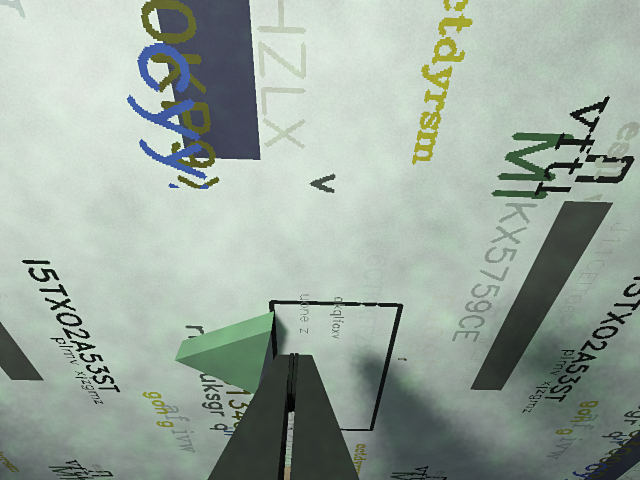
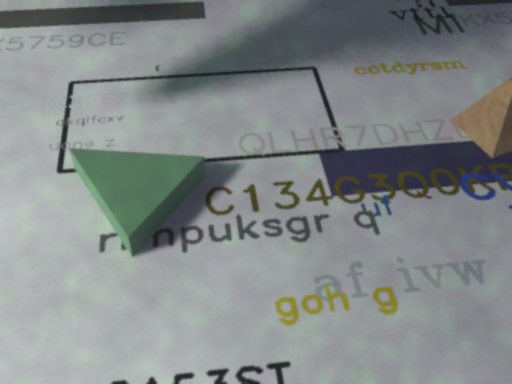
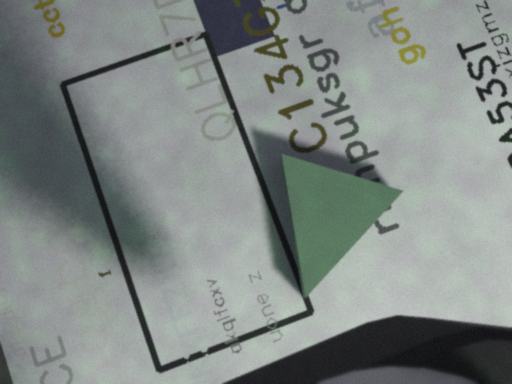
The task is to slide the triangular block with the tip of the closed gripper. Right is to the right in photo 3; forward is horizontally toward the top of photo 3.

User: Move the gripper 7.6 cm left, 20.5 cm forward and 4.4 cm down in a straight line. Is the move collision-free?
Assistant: Yes
